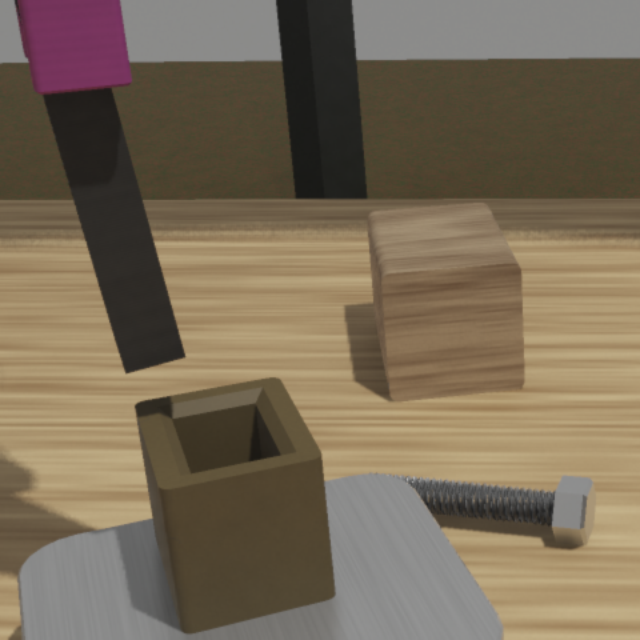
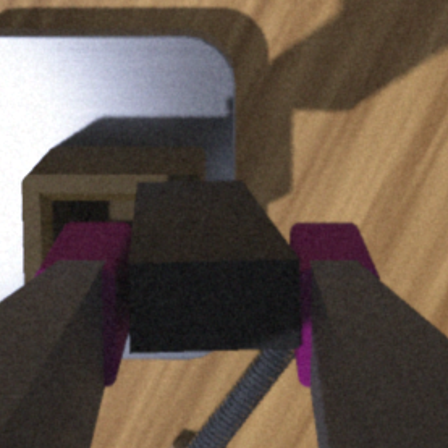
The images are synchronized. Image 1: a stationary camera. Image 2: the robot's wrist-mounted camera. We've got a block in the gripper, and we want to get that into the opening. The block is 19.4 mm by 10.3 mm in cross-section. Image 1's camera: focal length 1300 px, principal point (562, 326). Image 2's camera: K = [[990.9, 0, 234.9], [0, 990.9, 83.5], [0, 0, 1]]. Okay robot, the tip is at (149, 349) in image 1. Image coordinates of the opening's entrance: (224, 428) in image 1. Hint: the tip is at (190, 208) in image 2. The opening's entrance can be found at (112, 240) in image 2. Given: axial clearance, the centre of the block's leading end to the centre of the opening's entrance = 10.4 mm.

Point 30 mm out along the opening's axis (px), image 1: (203, 265)
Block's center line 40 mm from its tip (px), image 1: (86, 130)
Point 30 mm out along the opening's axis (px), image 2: (90, 293)
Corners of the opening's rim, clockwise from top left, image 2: (50, 203), (173, 203), (173, 276), (52, 276)
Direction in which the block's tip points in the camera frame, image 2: [-0.09, -0.03, 1.00]
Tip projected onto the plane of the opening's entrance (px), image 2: (192, 194)
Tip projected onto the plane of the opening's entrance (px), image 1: (157, 402)
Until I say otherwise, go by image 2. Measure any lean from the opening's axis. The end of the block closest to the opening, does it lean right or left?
It leans left.
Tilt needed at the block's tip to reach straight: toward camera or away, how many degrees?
Toward, 8°
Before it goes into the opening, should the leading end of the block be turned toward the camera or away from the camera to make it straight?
toward
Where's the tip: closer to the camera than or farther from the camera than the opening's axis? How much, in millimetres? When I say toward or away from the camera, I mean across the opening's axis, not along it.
Closer, 13.4 mm
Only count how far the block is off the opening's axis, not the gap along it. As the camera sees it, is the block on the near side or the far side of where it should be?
the near side
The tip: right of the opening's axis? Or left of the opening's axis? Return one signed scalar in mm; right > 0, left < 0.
12.4
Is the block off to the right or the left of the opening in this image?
The right
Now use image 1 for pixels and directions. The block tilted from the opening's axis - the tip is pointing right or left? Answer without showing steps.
Right
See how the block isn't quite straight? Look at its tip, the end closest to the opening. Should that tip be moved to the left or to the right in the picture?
Left
